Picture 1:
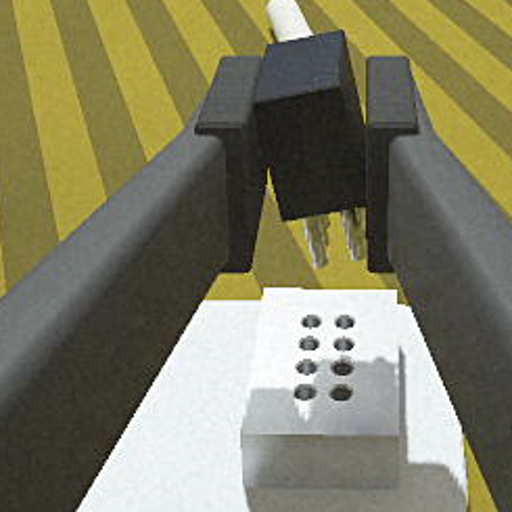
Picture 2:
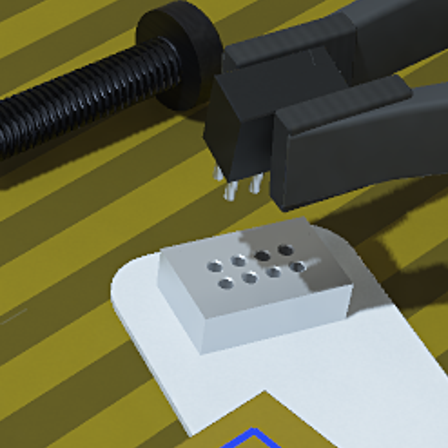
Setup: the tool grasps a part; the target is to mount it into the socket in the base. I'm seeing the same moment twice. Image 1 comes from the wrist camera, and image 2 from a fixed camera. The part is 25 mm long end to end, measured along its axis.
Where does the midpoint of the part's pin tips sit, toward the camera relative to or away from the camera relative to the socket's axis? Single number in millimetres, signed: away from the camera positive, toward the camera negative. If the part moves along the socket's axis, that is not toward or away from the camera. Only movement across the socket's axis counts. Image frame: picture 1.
+1
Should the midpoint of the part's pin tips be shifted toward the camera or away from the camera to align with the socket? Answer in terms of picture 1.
toward
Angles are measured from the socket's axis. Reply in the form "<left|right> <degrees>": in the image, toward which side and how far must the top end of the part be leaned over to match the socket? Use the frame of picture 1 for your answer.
right 11.7
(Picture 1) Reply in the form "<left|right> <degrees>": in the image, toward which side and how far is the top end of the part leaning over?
left 11.7
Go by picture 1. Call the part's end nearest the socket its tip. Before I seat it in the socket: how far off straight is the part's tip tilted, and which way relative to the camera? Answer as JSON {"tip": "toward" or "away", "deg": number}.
{"tip": "toward", "deg": 4.8}
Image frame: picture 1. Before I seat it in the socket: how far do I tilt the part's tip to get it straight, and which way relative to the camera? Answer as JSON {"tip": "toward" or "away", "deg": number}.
{"tip": "away", "deg": 4.8}
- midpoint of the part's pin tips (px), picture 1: [341, 231]
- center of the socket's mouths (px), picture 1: [325, 355]
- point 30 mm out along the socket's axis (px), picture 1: [322, 175]
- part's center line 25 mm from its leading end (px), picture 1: [300, 65]
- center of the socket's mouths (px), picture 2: [256, 266]
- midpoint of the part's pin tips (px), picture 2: [261, 175]
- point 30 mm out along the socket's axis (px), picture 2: [277, 141]
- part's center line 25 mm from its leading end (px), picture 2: [283, 84]
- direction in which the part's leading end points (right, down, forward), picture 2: [-0.05, 0.49, 0.87]
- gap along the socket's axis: 21 mm
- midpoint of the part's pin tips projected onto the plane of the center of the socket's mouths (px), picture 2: [247, 259]
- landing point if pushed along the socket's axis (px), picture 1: [342, 351]
